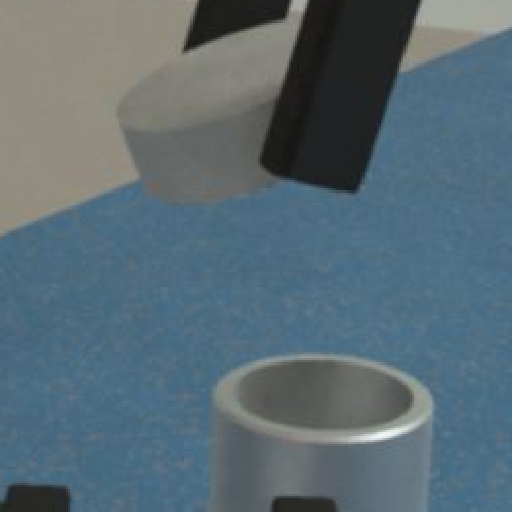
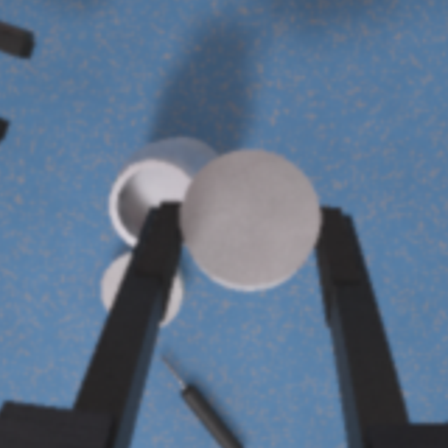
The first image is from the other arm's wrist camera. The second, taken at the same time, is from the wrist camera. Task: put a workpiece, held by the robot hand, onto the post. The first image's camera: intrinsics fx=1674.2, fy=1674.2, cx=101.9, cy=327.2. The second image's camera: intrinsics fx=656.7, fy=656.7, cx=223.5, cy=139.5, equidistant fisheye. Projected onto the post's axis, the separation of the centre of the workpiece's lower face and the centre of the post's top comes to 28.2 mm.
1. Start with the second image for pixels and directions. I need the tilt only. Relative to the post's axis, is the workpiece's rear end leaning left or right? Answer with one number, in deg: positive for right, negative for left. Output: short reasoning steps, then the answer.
Leading end at [249, 225]
10 mm back along its center line: [250, 217]
If it were straight, that would be at [249, 231]
The difference has a component of 0.6 px right
At about 3.74 px/mm, that's 0.6 / 3.74 = 0.2 mm
Its rear end leans asin(0.2 / 10) = 1° that way, so its leading end points left
=> 1

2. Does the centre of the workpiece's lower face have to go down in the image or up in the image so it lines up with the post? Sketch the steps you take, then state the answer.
Leading end at [249, 225], post at [154, 206]
Gap along the axis ≈ 28.2 mm
Pushed straight on, it lands at [250, 212]
Its miss has a component of 4.6 px down in the image
Scale that way ≈ 3.04 px/mm
Offset = 4.6 / 3.04 = 1.5 mm
=> up

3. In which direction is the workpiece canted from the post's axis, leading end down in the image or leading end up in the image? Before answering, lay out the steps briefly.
Leading end at [249, 225]
10 mm back along its center line: [250, 217]
If it were straight, that would be at [249, 231]
The difference has a component of 13.2 px up in the image
At about 3.69 px/mm, that's 13.2 / 3.69 = 3.6 mm
Its rear end leans asin(3.6 / 10) = 21° that way, so its leading end points down in the image
=> down

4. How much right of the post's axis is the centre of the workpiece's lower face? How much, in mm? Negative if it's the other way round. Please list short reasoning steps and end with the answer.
Leading end at [249, 225], post at [154, 206]
Gap along the axis ≈ 28.2 mm
Pushed straight on, it lands at [250, 212]
Its miss has a component of 96.3 px right
Scale that way ≈ 3.06 px/mm
Offset = 96.3 / 3.06 = 31.5 mm
=> 31.5

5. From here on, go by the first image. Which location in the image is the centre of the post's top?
[322, 393]

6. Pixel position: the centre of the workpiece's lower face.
[257, 144]

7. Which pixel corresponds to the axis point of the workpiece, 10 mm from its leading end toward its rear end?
[236, 85]

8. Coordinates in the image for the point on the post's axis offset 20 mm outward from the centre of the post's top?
[328, 259]

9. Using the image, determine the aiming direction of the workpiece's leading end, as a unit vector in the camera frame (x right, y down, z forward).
[0.35, 0.84, 0.41]

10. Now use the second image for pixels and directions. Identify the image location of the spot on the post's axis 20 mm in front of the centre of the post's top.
[144, 215]

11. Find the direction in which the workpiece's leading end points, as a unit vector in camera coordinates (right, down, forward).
[0.03, 0.33, 0.94]

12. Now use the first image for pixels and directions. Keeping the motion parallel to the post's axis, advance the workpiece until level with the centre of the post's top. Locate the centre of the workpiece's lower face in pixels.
[252, 317]

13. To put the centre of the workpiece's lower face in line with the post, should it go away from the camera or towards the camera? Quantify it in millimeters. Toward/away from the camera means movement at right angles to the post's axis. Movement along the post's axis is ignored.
towards, 29.6 mm

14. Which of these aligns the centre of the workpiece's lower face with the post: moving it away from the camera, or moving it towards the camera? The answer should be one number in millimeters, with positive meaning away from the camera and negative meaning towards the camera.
-29.6

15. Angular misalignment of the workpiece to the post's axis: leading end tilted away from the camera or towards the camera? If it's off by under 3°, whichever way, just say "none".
away

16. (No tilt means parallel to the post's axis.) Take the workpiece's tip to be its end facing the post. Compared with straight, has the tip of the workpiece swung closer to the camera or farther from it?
farther
